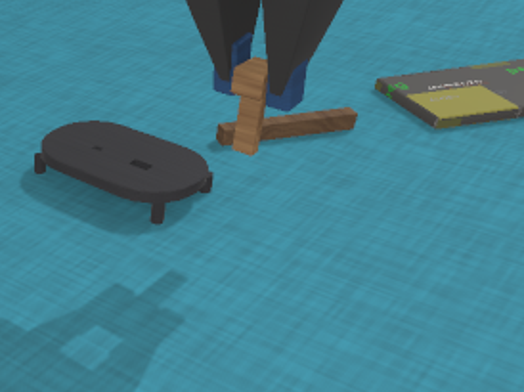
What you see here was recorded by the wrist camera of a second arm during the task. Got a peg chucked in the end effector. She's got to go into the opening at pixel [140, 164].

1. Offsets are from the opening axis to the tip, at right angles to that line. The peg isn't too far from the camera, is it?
No, it isn't.

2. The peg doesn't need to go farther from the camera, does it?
Yes, it does.

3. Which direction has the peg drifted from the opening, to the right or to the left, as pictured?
It has drifted to the right.

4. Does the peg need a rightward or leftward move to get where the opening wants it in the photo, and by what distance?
Leftward, 35.3 mm

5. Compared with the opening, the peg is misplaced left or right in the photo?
Right
